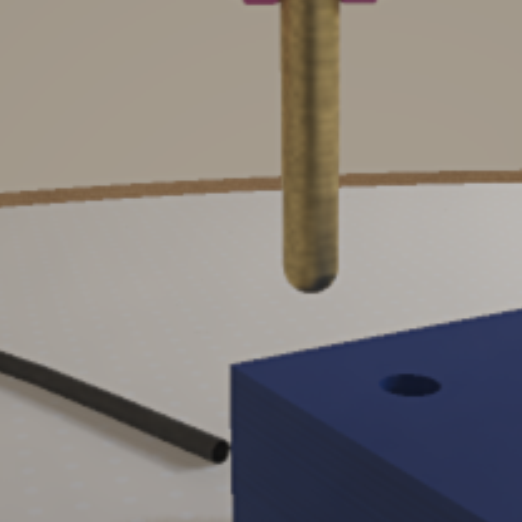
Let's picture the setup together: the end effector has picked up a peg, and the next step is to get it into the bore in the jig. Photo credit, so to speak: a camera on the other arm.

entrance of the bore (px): (410, 385)
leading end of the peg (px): (311, 291)
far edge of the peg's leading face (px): (311, 287)
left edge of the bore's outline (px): (379, 383)
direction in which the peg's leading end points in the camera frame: [-0.01, 0.91, 0.41]
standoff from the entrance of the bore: 14.8 mm
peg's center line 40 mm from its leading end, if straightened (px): (316, 28)
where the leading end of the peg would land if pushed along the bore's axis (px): (309, 382)
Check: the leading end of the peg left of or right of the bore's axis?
left
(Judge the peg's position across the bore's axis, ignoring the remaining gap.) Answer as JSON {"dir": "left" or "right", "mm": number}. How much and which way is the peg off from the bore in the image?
{"dir": "left", "mm": 15.9}
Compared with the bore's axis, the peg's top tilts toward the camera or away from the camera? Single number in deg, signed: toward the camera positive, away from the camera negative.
3
